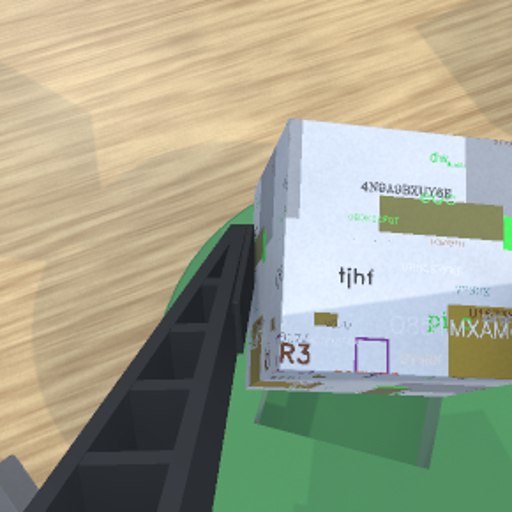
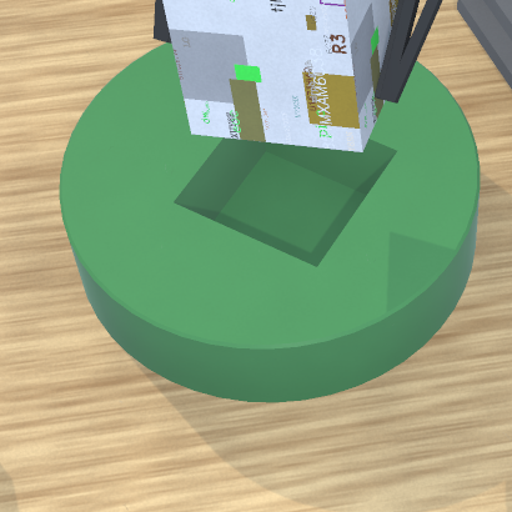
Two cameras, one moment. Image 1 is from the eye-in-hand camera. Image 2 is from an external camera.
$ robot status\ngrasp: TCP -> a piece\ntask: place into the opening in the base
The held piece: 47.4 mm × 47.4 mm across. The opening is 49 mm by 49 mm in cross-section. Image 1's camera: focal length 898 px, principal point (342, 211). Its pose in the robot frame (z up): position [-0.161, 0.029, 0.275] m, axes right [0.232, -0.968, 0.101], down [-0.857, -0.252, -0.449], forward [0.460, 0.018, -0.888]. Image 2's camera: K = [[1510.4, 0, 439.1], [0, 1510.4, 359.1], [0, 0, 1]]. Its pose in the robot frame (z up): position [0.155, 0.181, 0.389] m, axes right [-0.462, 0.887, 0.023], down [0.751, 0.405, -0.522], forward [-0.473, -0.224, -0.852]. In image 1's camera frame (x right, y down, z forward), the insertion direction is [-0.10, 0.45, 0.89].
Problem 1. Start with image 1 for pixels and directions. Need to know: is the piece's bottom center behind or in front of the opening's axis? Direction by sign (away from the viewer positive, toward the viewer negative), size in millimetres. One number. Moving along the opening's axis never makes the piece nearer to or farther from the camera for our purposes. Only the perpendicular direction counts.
+0.4
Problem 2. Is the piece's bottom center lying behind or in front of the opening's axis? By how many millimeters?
Behind, 0.4 mm
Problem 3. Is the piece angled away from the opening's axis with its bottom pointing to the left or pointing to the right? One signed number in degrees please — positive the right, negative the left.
-11
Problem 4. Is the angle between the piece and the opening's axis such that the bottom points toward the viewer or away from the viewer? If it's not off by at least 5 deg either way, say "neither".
Away
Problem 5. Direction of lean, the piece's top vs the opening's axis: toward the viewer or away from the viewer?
Toward
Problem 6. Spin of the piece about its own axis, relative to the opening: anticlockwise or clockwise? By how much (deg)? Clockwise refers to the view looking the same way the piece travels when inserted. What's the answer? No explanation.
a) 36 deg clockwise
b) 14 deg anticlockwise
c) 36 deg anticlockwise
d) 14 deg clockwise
b
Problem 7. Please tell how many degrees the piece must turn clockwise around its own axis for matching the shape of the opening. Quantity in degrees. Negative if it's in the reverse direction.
+14
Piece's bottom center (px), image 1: (348, 292)
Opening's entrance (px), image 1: (361, 361)
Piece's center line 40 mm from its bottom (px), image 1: (395, 257)
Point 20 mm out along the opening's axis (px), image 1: (370, 338)
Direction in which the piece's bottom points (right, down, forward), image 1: [-0.23, 0.26, 0.94]
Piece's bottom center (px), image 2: (302, 90)
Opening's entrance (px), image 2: (286, 176)
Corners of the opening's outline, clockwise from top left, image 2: (258, 91), (397, 150), (317, 267), (173, 202)
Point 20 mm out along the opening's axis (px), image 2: (282, 132)
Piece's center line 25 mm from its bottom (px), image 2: (291, 11)
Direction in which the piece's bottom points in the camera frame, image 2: [0.06, 0.70, 0.71]
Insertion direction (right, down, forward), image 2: [-0.02, 0.52, 0.85]
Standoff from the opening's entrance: 44.0 mm
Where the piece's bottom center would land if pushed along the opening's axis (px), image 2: (310, 190)
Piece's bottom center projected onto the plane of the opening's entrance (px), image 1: (331, 349)
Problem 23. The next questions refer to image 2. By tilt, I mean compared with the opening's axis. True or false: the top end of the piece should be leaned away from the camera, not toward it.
False
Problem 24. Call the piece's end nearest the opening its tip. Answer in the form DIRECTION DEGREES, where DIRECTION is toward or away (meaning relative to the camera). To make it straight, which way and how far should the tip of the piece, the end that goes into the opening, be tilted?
away 13
